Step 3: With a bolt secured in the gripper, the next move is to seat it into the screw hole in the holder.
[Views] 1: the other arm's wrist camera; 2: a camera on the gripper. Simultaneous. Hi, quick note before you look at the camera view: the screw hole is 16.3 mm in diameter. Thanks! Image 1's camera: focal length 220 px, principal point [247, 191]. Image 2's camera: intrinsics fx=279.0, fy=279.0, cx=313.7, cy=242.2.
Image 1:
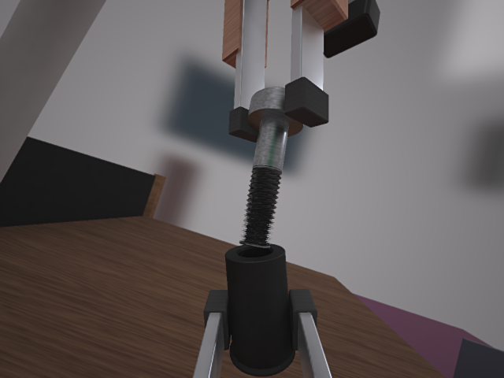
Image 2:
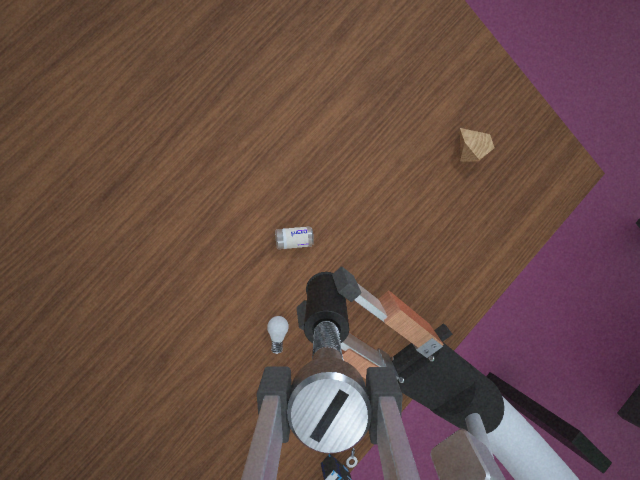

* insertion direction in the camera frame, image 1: [0.08, 1.00, 0.03]

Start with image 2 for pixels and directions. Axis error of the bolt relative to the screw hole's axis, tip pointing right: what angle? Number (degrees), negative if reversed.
-1
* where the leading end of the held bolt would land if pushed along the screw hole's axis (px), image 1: [254, 251]
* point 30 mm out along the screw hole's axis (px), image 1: [250, 189]
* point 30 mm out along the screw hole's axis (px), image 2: [326, 367]
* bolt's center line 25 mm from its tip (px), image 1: [262, 196]
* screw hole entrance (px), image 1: [254, 251]
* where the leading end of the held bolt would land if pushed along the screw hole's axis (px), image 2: [326, 330]
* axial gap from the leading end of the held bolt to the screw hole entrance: 0.25 cm

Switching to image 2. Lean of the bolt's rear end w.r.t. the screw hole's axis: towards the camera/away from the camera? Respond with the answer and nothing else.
towards

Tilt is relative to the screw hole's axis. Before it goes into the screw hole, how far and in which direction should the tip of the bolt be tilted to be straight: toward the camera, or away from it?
19° toward the camera
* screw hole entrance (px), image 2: [326, 329]
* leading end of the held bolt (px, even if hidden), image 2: [326, 332]
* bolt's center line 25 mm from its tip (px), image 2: [327, 350]

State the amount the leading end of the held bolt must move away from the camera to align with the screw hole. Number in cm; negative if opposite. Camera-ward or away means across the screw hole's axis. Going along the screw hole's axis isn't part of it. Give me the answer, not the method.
0.00
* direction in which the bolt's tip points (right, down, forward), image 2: [0.03, -0.06, 1.00]
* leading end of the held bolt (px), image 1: [254, 246]
